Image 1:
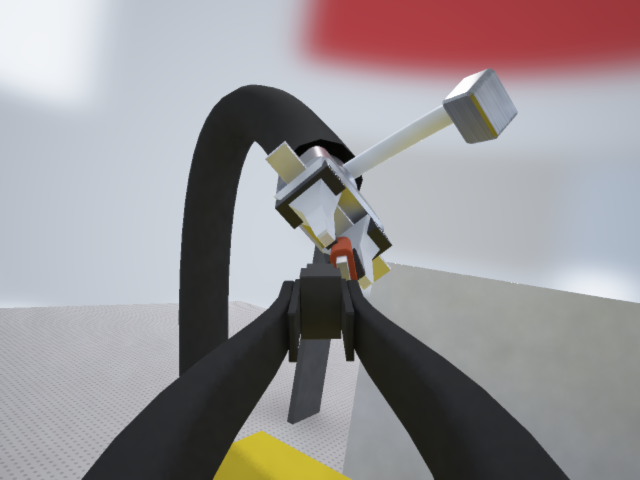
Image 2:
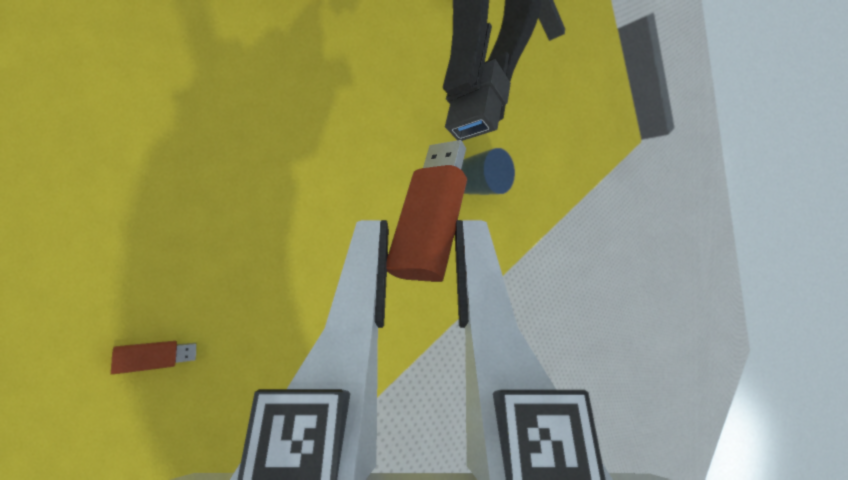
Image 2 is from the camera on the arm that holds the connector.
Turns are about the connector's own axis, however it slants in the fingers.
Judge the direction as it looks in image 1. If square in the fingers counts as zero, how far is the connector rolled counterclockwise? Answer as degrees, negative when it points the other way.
-29.1
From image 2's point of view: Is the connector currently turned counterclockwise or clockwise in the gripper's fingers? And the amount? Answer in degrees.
29.1 deg counterclockwise
